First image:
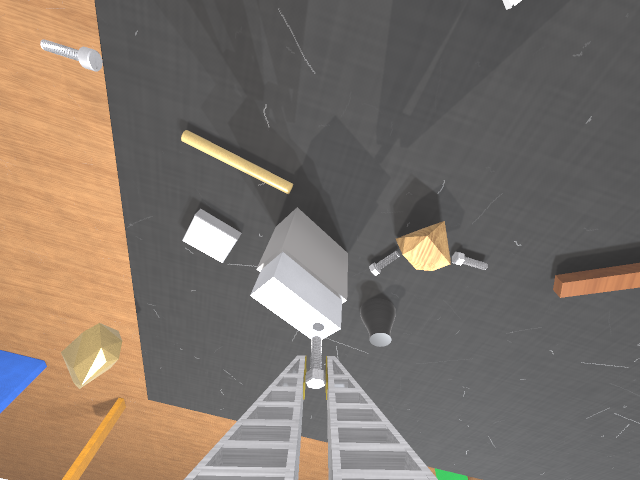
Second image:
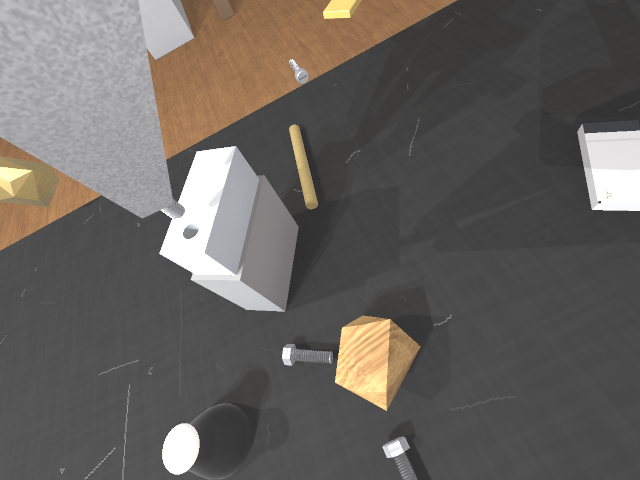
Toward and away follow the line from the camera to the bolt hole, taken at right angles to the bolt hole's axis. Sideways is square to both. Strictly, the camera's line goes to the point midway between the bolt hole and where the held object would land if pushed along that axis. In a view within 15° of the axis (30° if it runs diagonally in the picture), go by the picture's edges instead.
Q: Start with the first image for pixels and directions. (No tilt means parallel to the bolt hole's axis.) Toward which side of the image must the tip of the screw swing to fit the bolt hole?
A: Right
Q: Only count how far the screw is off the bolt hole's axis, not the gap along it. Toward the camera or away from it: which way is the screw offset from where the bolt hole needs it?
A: Toward
